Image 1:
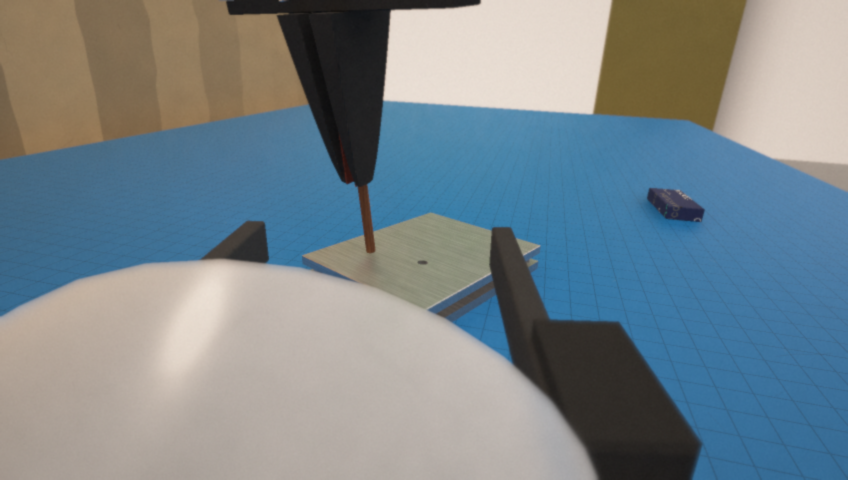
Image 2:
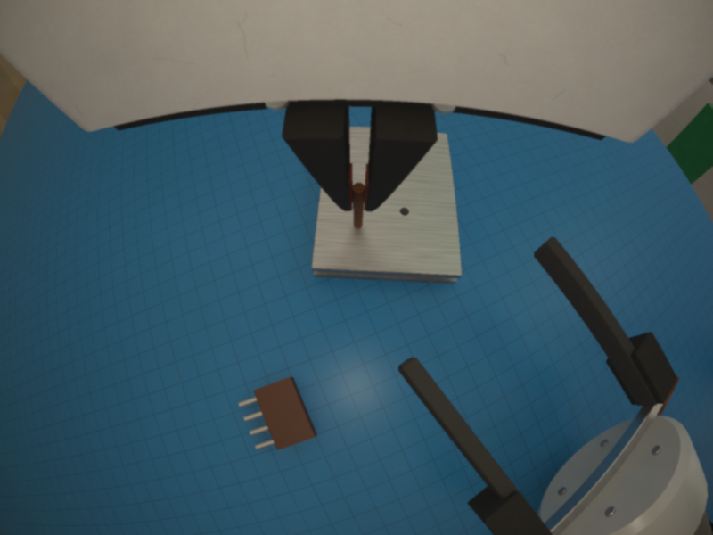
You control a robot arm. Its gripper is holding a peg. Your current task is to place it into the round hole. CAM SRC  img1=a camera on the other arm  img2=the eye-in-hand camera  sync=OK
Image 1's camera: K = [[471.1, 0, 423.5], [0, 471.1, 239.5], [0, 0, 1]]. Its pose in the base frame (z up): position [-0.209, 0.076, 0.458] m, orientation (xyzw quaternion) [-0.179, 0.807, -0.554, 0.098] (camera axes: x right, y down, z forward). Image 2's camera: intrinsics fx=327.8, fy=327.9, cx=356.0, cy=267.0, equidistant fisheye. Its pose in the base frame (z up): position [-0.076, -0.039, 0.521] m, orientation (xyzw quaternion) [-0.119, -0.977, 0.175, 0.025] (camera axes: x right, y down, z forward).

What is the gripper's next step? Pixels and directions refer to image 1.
Tilt the peg's back end 6 degrees to the right and 7 degrees further from the camera, pivoting on its tip. Shift the peg 26.3 mm to the right and 9.6 mm nearer to the camera. Then push it straight in.
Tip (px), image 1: (370, 250)
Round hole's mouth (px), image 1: (422, 262)
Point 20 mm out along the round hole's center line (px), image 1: (424, 224)
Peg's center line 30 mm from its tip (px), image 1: (363, 197)
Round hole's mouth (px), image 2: (404, 211)
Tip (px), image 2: (358, 224)
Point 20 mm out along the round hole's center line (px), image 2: (409, 192)
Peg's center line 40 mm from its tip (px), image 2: (358, 194)
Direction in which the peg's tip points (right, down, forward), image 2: [0.00, 0.20, 0.98]
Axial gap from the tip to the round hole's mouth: 1.7 mm
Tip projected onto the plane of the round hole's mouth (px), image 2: (357, 226)
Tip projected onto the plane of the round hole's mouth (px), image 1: (370, 253)

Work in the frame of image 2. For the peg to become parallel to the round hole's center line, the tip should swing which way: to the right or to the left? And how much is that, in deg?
Right, 1 degree
